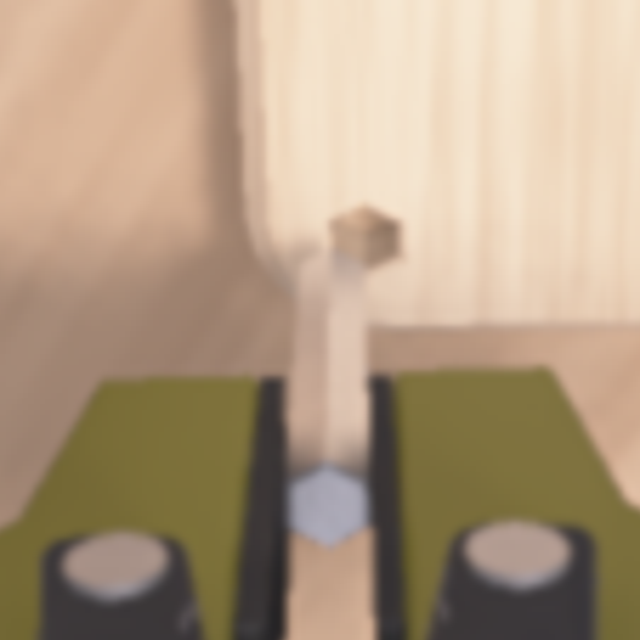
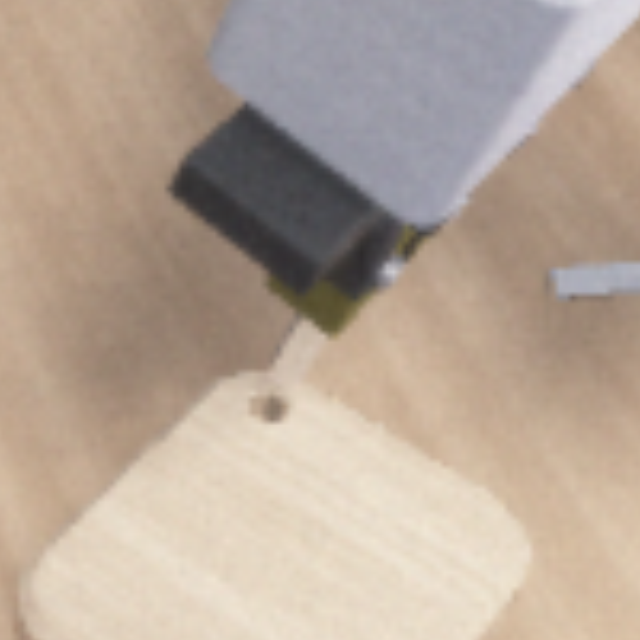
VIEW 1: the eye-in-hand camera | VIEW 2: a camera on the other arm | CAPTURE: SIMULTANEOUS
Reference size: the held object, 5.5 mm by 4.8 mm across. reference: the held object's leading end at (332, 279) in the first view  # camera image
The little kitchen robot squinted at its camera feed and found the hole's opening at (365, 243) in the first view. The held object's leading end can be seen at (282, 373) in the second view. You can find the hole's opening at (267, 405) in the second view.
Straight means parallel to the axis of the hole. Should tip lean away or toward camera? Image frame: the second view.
toward
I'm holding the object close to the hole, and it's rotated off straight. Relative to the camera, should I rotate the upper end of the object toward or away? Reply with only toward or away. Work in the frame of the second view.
away
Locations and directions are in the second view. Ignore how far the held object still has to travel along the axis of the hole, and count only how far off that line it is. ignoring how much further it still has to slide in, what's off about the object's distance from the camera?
it's too far
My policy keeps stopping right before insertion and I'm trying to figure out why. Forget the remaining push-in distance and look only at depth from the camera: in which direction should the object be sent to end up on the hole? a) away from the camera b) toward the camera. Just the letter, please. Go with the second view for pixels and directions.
b
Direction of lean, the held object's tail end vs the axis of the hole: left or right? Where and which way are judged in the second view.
right
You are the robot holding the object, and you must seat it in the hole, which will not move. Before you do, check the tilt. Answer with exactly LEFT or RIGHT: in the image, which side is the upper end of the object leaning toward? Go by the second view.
RIGHT
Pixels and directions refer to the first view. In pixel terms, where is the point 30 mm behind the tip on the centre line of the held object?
(328, 463)
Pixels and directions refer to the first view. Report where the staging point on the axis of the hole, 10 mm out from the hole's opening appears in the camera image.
(365, 319)
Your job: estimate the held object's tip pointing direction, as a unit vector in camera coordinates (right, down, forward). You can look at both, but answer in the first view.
[0.01, -0.15, 0.99]
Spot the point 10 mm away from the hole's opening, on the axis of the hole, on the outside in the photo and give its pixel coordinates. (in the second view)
(277, 359)
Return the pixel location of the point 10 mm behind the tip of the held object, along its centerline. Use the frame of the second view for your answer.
(305, 336)
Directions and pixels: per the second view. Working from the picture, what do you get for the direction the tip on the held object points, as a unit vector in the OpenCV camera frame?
[-0.24, 0.56, 0.80]
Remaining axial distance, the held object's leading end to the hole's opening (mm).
5.0 mm
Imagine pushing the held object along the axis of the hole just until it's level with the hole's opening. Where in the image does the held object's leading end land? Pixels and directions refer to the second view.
(277, 396)
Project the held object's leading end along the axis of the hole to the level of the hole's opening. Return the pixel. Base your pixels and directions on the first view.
(333, 243)
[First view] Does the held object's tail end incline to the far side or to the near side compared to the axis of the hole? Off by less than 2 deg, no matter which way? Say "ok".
near side
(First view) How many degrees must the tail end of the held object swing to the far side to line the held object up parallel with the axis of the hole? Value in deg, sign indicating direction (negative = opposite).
13
